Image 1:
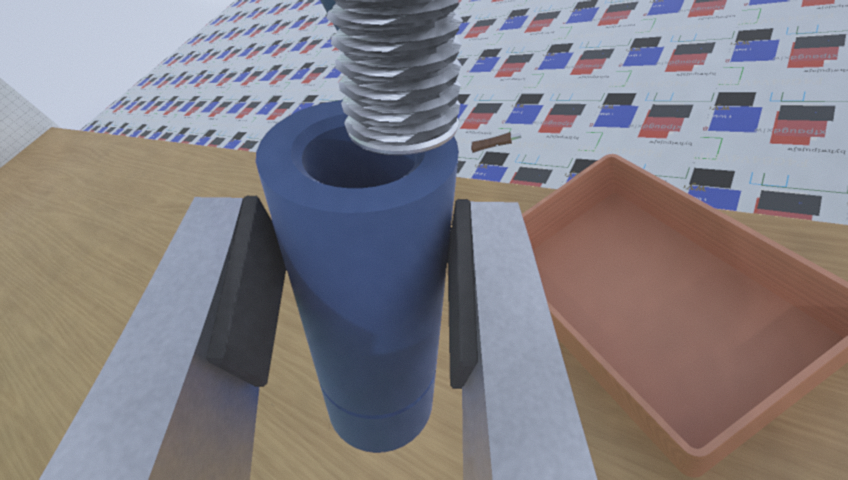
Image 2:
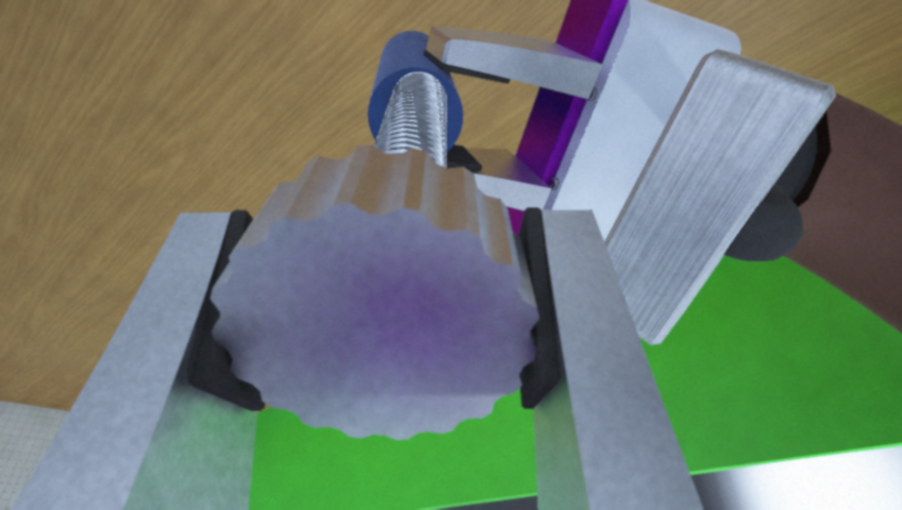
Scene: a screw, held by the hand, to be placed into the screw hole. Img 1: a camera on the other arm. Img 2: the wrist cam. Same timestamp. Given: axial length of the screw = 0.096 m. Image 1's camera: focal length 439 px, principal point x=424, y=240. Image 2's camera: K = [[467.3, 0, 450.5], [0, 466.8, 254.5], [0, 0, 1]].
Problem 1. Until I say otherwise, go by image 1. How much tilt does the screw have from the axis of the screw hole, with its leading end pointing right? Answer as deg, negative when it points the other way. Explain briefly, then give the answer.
Leading end at x=403, y=128
10 mm back along its center line: x=398, y=55
If it were straight, that would be at x=403, y=56
The difference has a component of 5.0 px left
At about 8.05 px/mm, that's 5.0 / 8.05 = 0.6 mm
Its rear end leans asin(0.6 / 10) = 3° that way, so its leading end points right
=> 3
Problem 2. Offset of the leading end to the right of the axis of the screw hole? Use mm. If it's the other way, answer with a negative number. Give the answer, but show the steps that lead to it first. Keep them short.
Leading end at x=403, y=128, screw hole at x=359, y=146
Gap along the axis ≈ 2.9 mm
Pushed straight in, it lands at x=403, y=146
Its miss has a component of 44.0 px right
Scale that way ≈ 6.97 px/mm
Offset = 44.0 / 6.97 = 6.3 mm
=> 6.3
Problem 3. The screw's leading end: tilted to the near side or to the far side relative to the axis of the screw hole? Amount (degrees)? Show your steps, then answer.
Leading end at x=403, y=128
10 mm back along its center line: x=398, y=55
If it were straight, that would be at x=403, y=56
The difference has a component of 2.3 px to the far side
At about 3.38 px/mm, that's 2.3 / 3.38 = 0.7 mm
Its rear end leans asin(0.7 / 10) = 4° that way, so its leading end points to the near side
=> Near side, 4 degrees
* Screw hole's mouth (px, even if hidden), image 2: x=415, y=117
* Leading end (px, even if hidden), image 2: x=419, y=99
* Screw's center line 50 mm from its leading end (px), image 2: x=406, y=175
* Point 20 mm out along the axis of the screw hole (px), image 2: x=417, y=139
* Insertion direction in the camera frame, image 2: [-0.08, -0.53, 0.84]
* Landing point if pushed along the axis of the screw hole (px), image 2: x=419, y=96
